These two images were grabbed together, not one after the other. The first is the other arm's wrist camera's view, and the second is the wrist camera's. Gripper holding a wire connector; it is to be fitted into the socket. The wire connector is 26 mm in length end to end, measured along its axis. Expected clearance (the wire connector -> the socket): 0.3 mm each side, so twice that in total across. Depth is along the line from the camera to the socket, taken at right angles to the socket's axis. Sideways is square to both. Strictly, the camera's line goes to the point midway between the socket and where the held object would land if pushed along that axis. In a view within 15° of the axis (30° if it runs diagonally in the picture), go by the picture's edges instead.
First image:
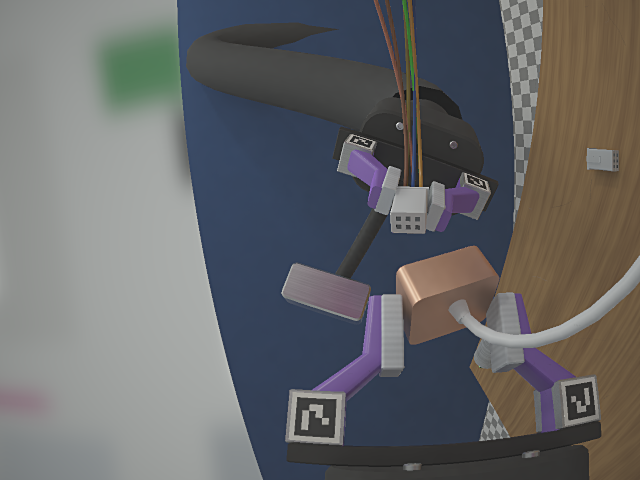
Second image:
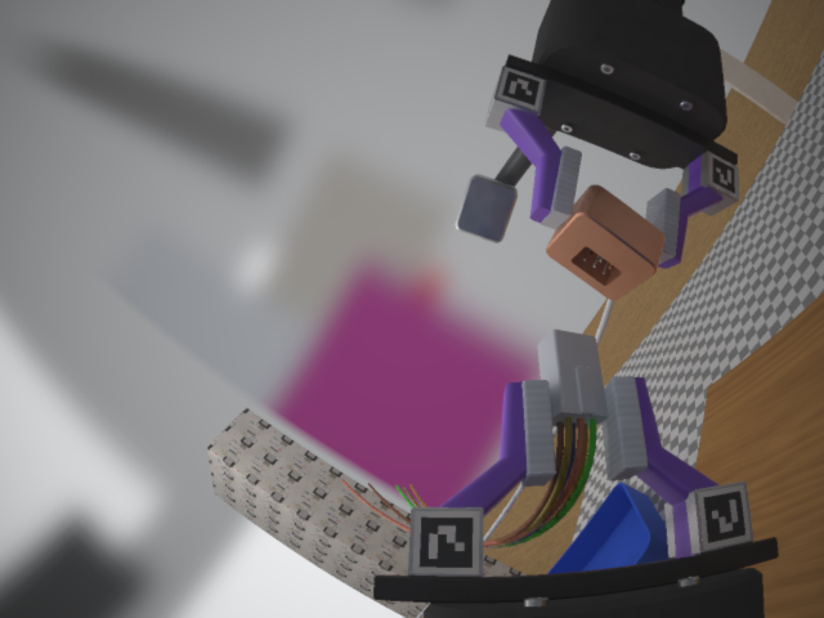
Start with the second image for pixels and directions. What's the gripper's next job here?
Tilt the wire connector's rear end 29° to the left, pivoting on its tip. Move the wire connector 0.8 mm to the left and 0.8 mm away from the viewer. Then guide it straight in.
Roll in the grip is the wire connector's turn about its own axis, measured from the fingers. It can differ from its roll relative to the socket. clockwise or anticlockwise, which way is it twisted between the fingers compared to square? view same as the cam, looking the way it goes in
clockwise
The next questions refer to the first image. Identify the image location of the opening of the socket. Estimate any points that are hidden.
(438, 274)
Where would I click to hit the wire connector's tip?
(408, 223)
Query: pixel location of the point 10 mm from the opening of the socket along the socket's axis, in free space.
(428, 256)
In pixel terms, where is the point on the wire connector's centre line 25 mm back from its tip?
(412, 197)
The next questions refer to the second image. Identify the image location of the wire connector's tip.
(566, 340)
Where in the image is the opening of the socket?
(596, 266)
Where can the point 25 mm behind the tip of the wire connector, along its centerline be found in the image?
(576, 418)
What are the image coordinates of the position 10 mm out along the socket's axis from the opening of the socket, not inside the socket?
(587, 287)
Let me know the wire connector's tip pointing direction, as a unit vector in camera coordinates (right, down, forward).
[0.04, -0.84, 0.54]
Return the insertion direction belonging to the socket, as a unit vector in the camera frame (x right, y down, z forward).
[0.52, -0.75, 0.42]
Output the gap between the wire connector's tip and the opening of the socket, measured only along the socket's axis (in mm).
32.4 mm
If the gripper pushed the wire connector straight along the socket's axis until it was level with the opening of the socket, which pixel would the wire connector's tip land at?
(598, 266)
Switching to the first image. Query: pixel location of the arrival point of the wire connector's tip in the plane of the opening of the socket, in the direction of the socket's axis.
(439, 275)
